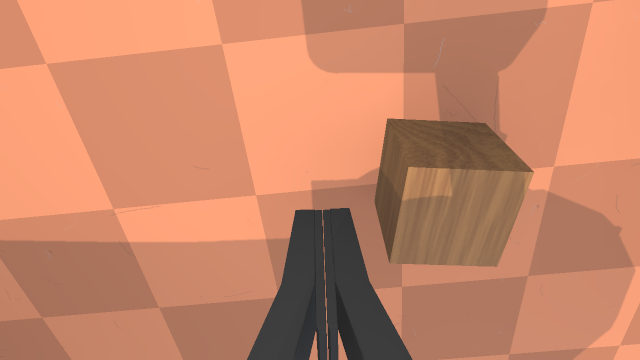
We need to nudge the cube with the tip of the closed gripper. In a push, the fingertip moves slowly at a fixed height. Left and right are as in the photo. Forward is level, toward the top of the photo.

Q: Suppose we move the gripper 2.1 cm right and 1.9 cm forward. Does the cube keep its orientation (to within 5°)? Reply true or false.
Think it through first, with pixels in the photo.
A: The push goes from (323, 228) to (405, 168).
In the photo, it goes mostly right.
The center of mass is at (439, 189). Projected to the push's height, it's at (445, 200).
The push's line passes above the center of mass.
Pushing right, above the center of mass, turns it clockwise.
Answer: false

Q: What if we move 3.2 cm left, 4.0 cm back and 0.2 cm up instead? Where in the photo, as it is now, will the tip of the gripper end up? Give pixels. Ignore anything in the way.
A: (223, 329)
